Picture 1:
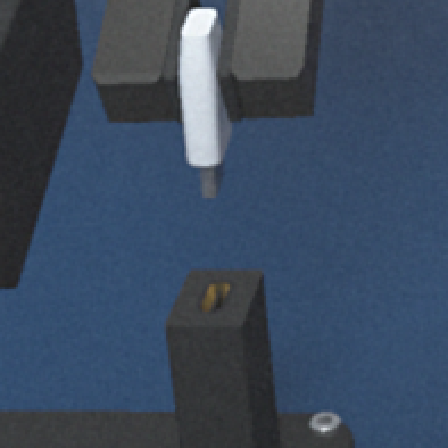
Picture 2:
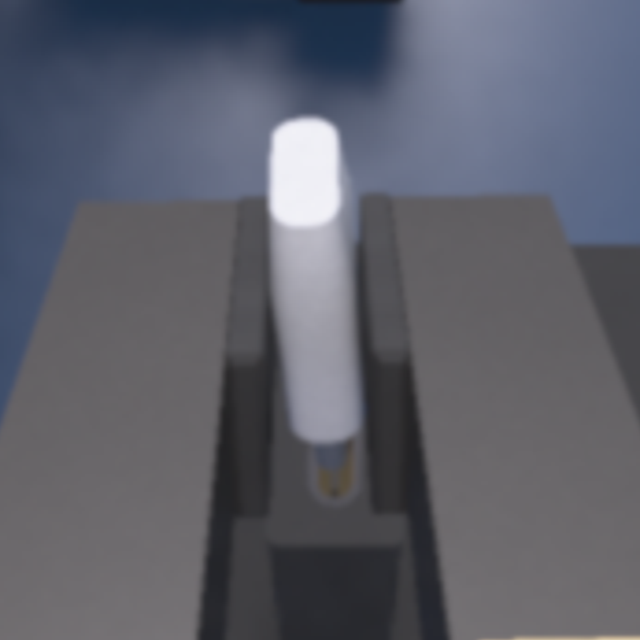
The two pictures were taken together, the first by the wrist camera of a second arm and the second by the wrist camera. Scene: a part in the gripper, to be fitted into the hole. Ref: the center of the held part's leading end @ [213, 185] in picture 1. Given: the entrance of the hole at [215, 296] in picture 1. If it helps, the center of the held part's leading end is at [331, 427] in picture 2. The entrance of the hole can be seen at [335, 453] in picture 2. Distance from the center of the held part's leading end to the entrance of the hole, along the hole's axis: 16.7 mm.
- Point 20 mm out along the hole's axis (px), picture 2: [334, 345]

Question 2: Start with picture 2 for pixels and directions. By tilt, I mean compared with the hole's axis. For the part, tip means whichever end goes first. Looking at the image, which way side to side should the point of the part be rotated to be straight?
Left

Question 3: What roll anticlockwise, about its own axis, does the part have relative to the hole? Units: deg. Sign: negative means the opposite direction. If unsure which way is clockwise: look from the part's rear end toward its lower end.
2

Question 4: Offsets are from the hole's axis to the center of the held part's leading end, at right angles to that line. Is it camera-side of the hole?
Yes.
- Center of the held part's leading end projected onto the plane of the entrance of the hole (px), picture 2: [332, 511]

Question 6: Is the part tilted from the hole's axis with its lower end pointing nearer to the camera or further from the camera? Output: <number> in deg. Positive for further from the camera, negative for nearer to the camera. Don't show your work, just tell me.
-7

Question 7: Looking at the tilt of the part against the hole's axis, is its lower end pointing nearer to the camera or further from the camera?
Nearer
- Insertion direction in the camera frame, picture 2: [0.00, 0.53, 0.85]
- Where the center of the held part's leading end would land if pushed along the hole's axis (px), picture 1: [224, 278]
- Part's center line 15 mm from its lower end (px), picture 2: [319, 309]

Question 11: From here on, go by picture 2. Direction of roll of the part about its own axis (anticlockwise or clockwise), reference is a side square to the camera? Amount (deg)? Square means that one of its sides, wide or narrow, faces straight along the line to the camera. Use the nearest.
Clockwise, 4°
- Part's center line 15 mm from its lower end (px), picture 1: [206, 102]
